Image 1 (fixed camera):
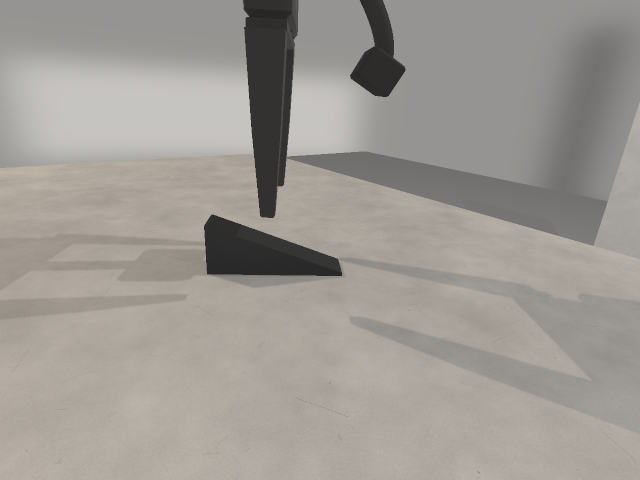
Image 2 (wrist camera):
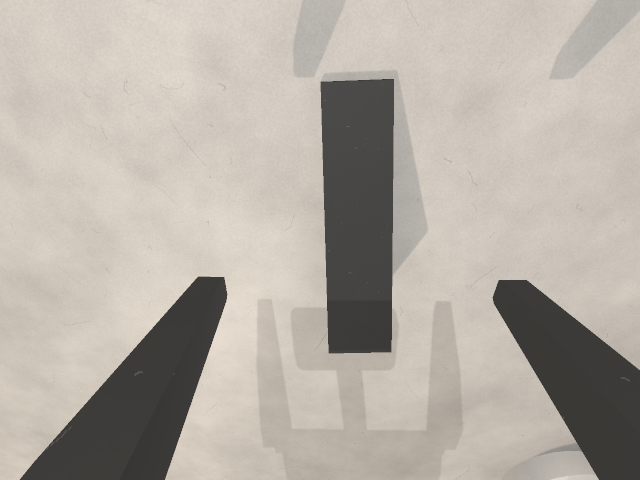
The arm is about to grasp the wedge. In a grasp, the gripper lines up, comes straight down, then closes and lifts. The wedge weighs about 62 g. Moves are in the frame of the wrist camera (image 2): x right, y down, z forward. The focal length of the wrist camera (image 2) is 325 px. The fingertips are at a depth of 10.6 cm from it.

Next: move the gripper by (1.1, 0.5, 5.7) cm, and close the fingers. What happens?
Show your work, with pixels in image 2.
Open fingertips: (279, 279) and (455, 281)
Their height above the table: 1.3 cm
Way in: clear.
The fingers overlap it by 2.4 cm from their tips.
Width at the pads: 2.9 cm
Once gripped, the pads press on it about 5° from head-on.
Weight: about 62 g
Center of mass: (356, 249), 1.9 cm horizontally from the middle of where it's gripped
The pads can hold that.
Answer: It's held firmly, and lifts cleanly.
